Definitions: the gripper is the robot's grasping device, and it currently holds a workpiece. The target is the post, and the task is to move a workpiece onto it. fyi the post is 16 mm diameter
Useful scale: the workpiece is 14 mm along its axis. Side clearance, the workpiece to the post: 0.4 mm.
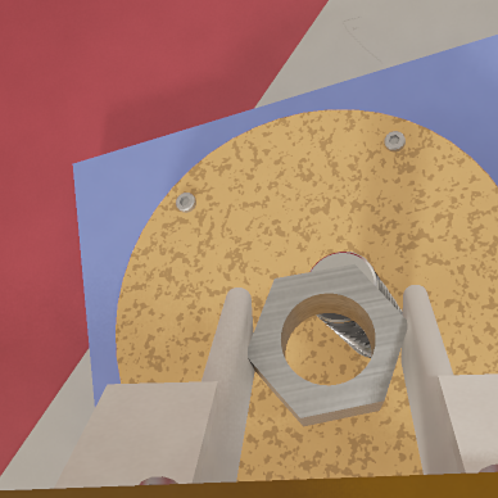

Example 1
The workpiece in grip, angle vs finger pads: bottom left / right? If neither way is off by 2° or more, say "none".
none
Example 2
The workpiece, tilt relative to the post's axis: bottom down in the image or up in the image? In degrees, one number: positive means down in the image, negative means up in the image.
0
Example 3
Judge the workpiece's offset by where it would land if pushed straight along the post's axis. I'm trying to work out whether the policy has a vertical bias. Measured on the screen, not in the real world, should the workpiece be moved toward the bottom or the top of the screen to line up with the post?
Top
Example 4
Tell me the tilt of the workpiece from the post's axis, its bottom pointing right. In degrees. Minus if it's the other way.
-15
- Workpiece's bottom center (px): (328, 354)
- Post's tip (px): (339, 286)
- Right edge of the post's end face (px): (374, 284)
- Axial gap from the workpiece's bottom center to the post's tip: 5 mm
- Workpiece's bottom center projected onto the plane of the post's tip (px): (335, 359)
